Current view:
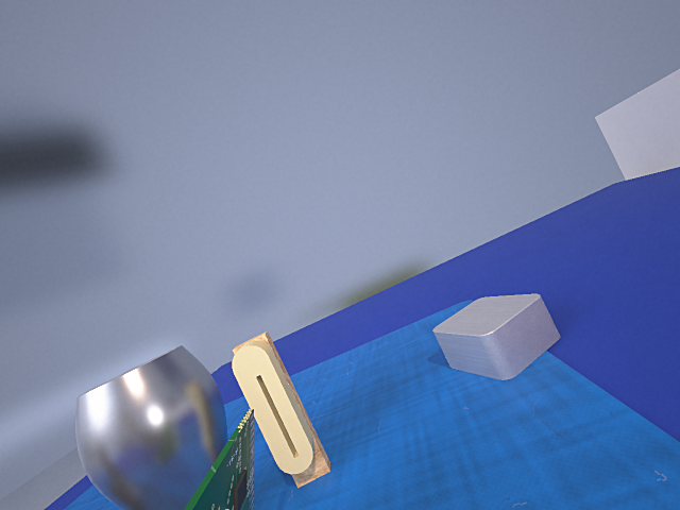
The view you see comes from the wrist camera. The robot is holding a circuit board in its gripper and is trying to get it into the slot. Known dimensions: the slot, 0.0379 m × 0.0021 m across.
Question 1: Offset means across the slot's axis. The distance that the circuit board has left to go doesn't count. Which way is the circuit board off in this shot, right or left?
It's off to the left.
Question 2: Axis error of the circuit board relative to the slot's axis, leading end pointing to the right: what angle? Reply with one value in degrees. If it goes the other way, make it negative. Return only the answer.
2
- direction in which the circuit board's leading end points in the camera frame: [0.02, 0.01, 1.00]
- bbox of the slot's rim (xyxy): [255, 374, 299, 458]
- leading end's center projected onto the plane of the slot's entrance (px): [271, 414]
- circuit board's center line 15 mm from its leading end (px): [234, 507]
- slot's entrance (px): [277, 416]
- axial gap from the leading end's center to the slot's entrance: 35.3 mm
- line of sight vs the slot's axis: 26°
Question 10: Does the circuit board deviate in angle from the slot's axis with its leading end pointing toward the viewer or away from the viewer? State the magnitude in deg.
toward, 2°
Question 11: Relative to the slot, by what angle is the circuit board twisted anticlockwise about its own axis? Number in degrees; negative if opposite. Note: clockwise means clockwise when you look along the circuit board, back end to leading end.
-26
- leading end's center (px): [251, 468]
